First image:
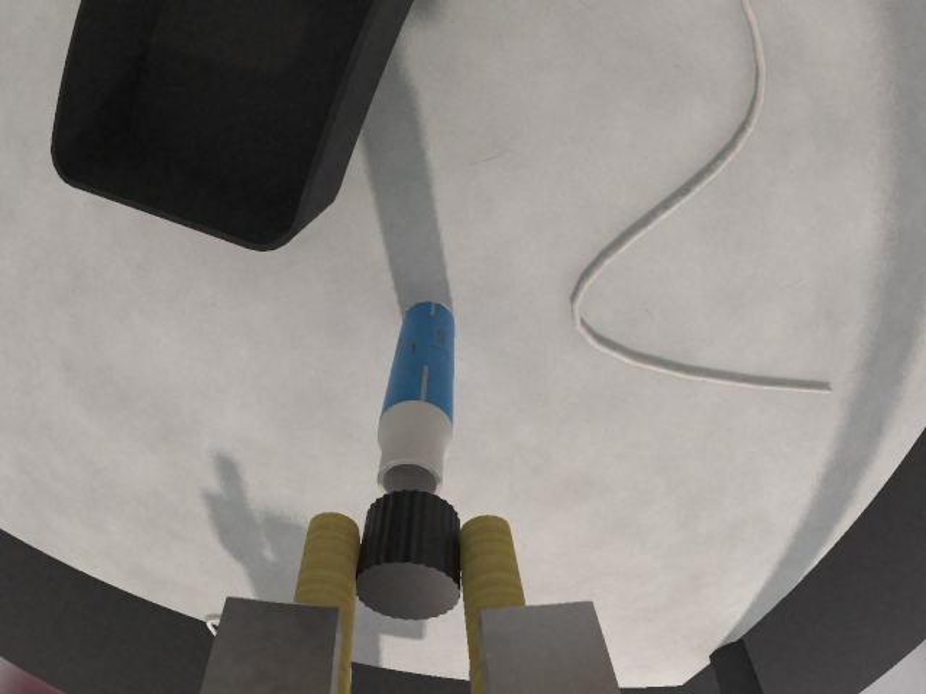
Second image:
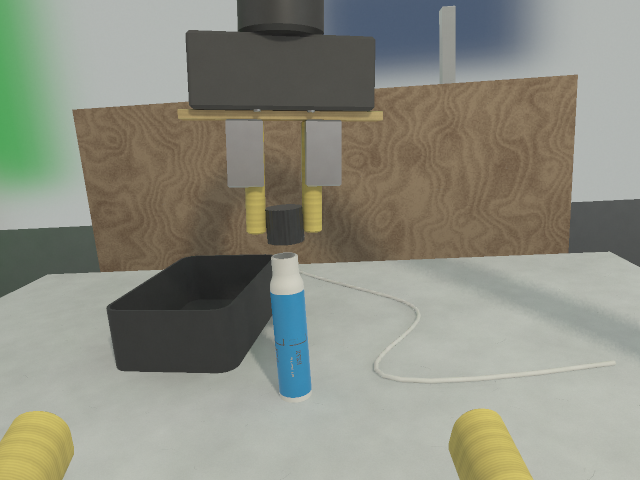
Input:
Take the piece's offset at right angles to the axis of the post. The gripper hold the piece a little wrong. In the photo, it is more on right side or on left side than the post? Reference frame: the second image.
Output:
Right side
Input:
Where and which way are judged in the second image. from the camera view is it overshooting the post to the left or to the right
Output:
to the right
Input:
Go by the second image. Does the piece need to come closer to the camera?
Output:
No.
